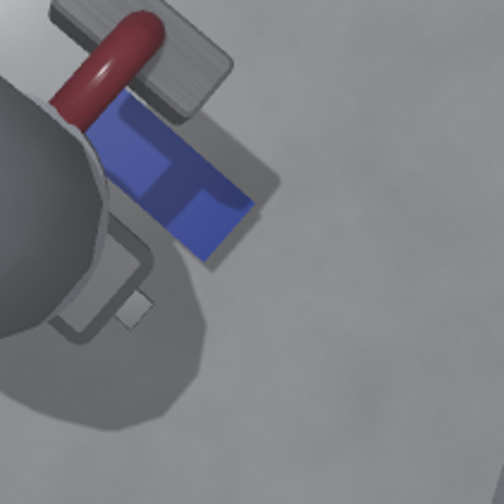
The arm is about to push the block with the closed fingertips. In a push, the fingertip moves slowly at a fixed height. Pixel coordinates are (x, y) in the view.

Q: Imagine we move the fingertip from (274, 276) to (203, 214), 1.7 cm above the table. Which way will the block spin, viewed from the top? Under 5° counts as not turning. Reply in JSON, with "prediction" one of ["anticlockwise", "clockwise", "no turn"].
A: {"prediction": "no turn"}
